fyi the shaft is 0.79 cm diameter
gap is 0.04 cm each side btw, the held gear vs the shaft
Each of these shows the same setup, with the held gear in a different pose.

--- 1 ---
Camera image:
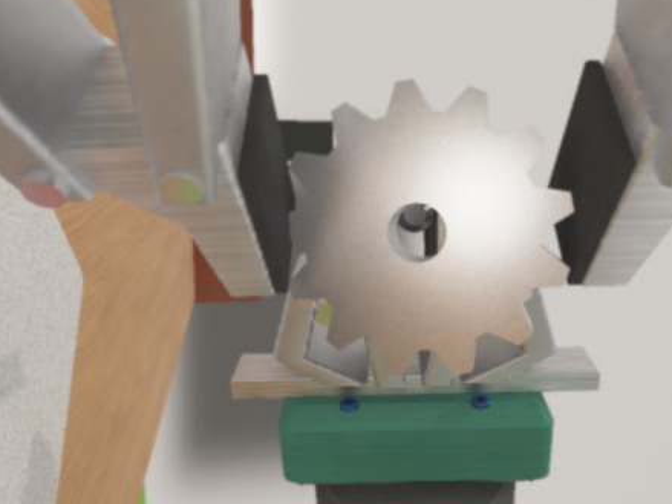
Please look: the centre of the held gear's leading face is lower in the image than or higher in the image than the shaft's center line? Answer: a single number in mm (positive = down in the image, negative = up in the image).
0.0
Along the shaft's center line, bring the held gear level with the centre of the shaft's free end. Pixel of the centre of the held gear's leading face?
(414, 214)
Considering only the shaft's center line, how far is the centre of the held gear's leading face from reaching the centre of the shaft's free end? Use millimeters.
Can't tell exactly from nearly end-on: probably 24 to 37 mm. A look from the side would help.

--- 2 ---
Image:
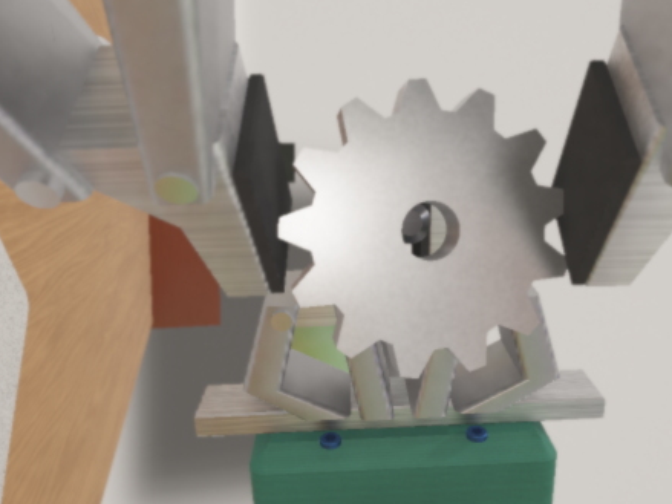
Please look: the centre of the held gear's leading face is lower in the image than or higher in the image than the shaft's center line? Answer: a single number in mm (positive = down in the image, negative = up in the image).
0.3
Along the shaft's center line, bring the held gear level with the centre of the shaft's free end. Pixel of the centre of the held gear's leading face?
(410, 224)
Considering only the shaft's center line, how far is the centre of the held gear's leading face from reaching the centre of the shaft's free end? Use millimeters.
Can't tell exactly from nearly end-on: probably 9 to 20 mm. A look from the side would help.

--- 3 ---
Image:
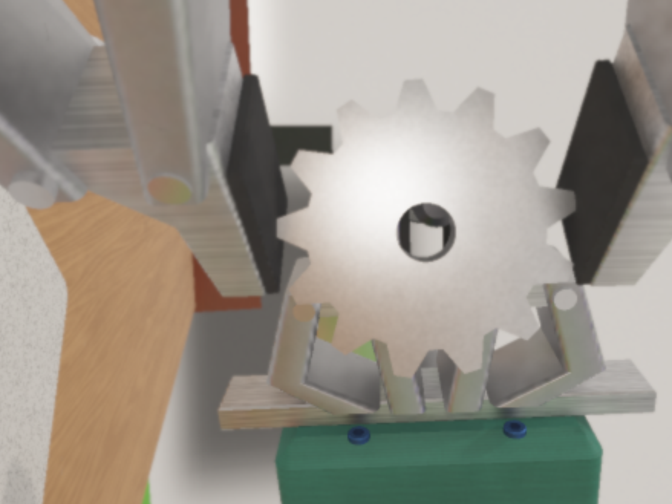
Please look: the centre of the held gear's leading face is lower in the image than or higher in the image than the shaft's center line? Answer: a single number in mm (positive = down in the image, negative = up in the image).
3.5
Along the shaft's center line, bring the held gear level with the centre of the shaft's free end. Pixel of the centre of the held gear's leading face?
(420, 226)
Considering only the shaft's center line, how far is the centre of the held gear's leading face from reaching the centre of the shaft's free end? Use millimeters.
Can't tell exactly from nearly end-on: probably 0 to 11 mm. A look from the side would help.

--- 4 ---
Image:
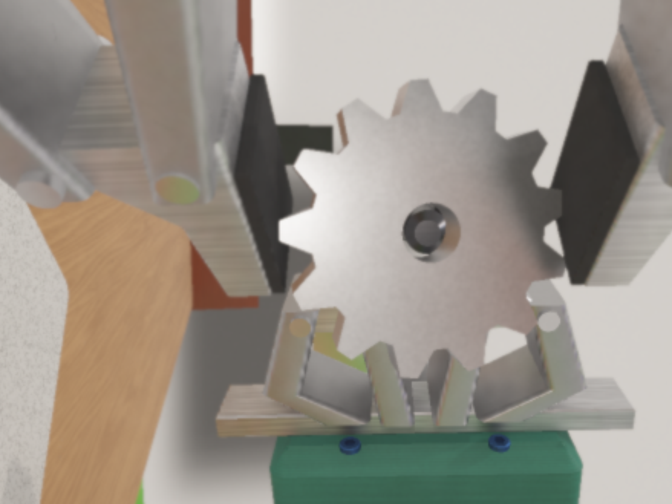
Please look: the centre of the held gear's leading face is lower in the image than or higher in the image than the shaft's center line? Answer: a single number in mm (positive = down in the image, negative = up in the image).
-1.7
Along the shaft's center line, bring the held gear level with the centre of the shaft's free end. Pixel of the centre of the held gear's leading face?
(415, 223)
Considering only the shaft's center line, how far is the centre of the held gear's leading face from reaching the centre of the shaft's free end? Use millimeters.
Can't tell exactly from nearly end-on: probably 5 to 17 mm. A look from the side would help.

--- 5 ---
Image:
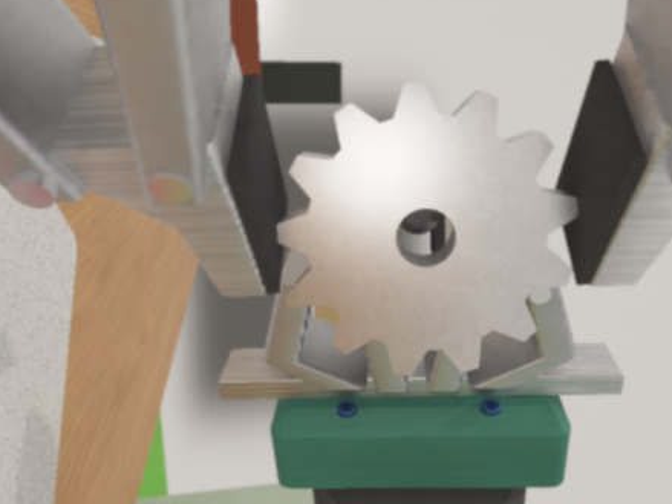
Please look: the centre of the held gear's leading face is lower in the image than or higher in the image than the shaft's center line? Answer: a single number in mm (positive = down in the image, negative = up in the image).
0.0
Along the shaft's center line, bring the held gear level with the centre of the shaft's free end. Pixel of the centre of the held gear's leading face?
(420, 214)
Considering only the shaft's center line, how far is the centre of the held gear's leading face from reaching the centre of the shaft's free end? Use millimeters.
Can't tell exactly from nearly end-on: probably 7 to 19 mm. A look from the side would help.

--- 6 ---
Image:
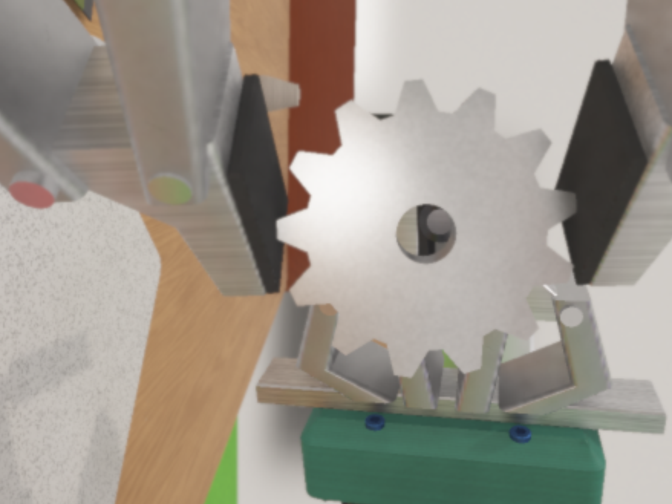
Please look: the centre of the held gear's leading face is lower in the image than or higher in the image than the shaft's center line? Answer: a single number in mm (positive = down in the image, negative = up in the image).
-0.4
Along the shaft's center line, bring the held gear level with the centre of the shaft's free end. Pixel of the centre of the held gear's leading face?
(432, 219)
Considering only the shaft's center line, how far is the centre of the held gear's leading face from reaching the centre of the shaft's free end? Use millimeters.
Can't tell exactly from nearly end-on: probably 10 to 22 mm. A look from the side would help.

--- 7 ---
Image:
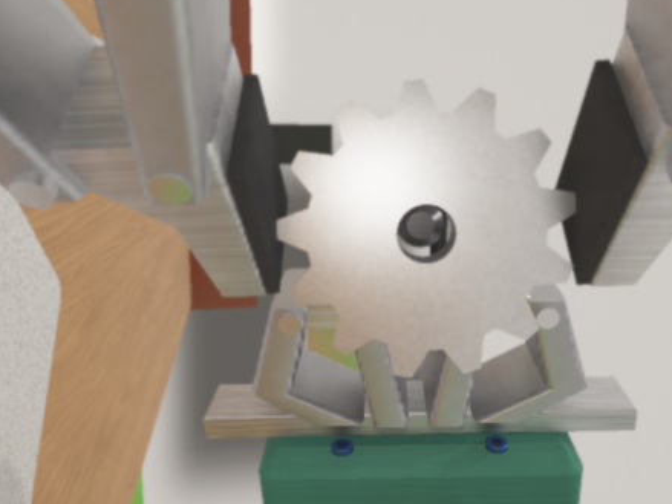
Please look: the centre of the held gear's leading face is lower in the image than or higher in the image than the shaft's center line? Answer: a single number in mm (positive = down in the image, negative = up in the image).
0.0
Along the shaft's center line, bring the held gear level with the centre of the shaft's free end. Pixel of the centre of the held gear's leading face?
(420, 225)
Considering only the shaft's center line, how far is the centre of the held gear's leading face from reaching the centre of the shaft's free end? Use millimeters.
Can't tell exactly from nearly end-on: probably 1 to 12 mm. A look from the side would help.
